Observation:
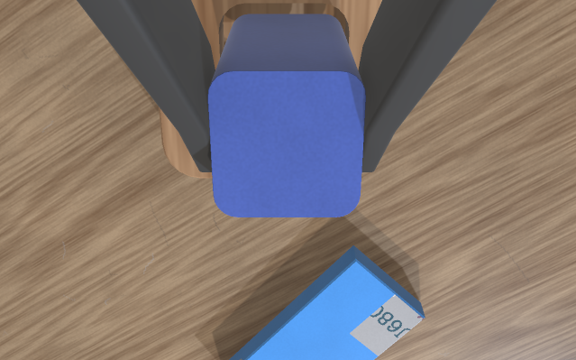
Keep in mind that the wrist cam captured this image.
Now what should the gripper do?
It's lined up and straight, so slide it straight in.
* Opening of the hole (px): (284, 70)
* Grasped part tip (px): (286, 71)
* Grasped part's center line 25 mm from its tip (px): (286, 94)
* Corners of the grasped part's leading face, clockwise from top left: (229, 13), (343, 13), (339, 124), (234, 124)
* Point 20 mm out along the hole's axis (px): (283, 88)
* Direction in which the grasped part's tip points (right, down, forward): [0.00, -0.49, 0.87]
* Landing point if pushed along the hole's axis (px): (286, 70)
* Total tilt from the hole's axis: 0°
